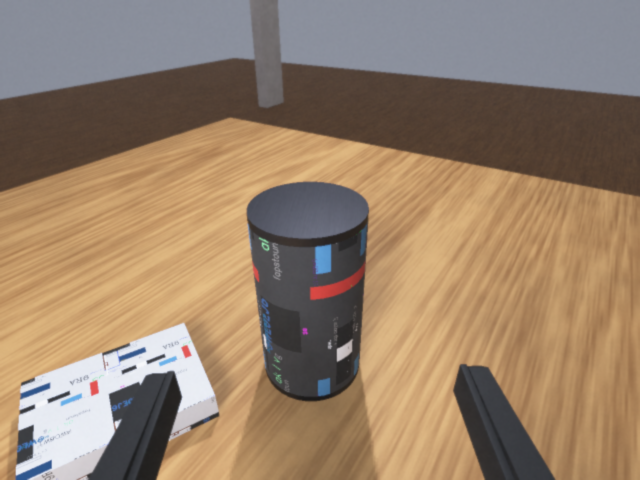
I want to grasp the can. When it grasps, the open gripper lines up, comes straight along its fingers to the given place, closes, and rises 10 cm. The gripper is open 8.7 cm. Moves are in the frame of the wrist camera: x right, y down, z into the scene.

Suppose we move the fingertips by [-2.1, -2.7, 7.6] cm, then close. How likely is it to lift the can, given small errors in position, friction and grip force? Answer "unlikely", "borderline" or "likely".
unlikely

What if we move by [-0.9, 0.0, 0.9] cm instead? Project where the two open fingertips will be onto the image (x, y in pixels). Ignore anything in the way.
[160, 373] and [419, 368]

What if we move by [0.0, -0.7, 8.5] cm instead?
[236, 311] and [400, 307]
